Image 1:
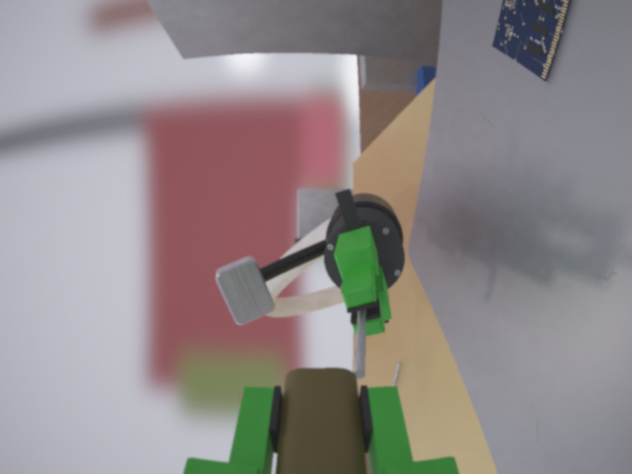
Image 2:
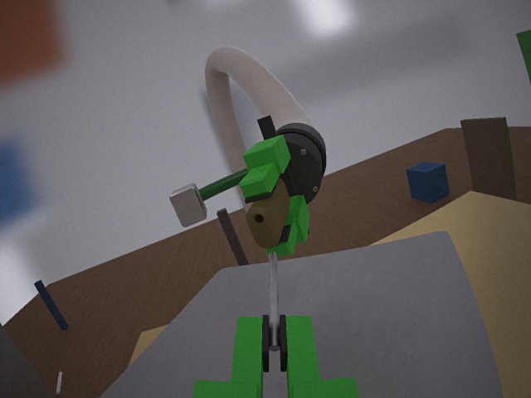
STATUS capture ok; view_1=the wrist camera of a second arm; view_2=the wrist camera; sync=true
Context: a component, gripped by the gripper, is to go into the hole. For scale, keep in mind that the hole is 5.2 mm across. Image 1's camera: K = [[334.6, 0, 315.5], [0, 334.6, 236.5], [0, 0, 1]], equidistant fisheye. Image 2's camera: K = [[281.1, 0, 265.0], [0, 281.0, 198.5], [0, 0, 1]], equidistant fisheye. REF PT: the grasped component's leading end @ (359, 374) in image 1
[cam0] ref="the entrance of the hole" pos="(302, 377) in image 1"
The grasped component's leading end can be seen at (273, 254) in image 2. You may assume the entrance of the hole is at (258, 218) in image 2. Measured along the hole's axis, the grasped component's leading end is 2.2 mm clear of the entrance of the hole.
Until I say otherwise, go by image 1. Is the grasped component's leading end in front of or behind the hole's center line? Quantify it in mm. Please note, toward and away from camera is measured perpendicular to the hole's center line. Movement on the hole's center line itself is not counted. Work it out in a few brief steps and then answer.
Image 1: leading end at (359, 374), hole at (302, 377)
Image 2: leading end at (273, 254), hole at (258, 218)
Let g be the gap along the axis, d the offset away from image 1's camera, and s the offset to the right in image 1
s ≈ 22.0 mm
In image 1 it looks 2.1 mm out along the axis: 0.75 g - 0.66 d + 0.07 s = 2.1
In image 2 it looks 16.0 mm across the axis (right is positive): 0.74 d + 0.67 s = 16.0
Solving: g = 2.2 mm, d = 1.7 mm
Answer: 1.7 mm behind
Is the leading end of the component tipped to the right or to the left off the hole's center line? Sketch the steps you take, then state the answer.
Leading end at (359, 374)
50 mm back along its center line: (361, 314)
If it were straight, that would be at (349, 301)
The difference has a component of 11.9 px to the right
At about 1.94 px/mm, that's 11.9 / 1.94 = 6.1 mm
Its back end leans asin(6.1 / 50) = 7° that way, so its leading end points to the left
Answer: left
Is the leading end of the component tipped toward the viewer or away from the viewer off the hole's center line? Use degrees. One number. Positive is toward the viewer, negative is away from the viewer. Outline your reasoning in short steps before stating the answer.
Leading end at (359, 374)
50 mm back along its center line: (361, 314)
If it were straight, that would be at (349, 301)
The difference has a component of 12.1 px away from the viewer
At about 1.56 px/mm, that's 12.1 / 1.56 = 7.8 mm
Its back end leans asin(7.8 / 50) = 9° that way, so its leading end points toward the viewer
Answer: 9
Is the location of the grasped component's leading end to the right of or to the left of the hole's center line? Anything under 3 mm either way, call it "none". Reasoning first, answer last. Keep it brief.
Leading end at (359, 374), hole at (302, 377)
Gap along the axis ≈ 2.2 mm
Pushed straight in, it lands at (359, 378)
Its miss has a component of 57.8 px to the right
Scale that way ≈ 2.63 px/mm
Offset = 57.8 / 2.63 = 22.0 mm
Answer: right
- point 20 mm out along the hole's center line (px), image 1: (304, 343)
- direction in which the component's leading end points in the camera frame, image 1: [-0.14, 0.26, -0.95]
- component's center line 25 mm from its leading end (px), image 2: (273, 285)
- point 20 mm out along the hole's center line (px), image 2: (249, 236)
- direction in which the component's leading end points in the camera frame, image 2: [0.01, -0.44, 0.90]
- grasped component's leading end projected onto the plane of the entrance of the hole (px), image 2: (273, 252)
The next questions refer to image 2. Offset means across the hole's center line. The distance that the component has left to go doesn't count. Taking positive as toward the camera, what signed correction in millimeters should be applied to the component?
+16.7 mm
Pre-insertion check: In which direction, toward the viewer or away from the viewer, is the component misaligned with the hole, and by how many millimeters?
Away from the viewer, 16.7 mm
